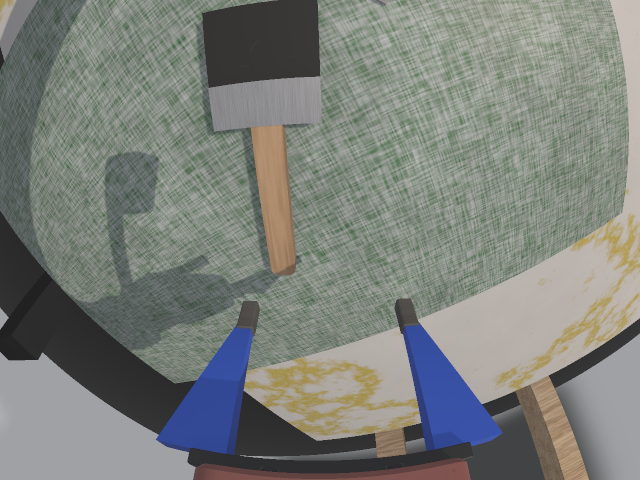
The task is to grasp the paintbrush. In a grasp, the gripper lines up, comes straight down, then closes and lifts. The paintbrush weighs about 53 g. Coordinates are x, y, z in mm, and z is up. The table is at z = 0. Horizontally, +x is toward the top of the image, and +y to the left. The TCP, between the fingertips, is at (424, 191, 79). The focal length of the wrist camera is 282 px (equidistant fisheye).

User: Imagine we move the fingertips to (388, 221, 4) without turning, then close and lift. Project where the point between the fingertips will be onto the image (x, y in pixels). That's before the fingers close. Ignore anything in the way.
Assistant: (284, 263)

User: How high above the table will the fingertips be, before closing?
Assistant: 4 mm

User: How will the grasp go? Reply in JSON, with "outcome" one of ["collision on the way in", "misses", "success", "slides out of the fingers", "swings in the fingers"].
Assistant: {"outcome": "success"}
